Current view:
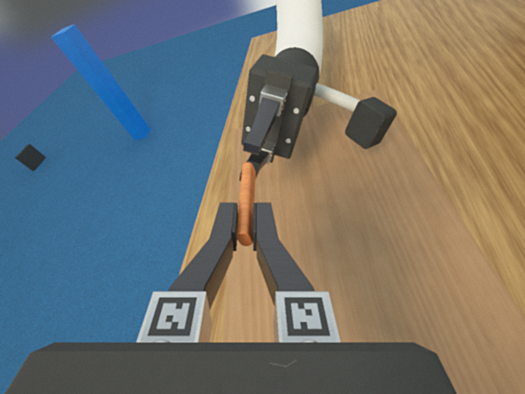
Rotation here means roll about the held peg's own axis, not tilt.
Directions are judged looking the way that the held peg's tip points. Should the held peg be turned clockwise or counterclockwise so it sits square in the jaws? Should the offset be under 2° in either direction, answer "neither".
clockwise
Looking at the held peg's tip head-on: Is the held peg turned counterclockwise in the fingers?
no
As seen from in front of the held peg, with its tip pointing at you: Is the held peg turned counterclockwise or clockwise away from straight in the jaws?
clockwise
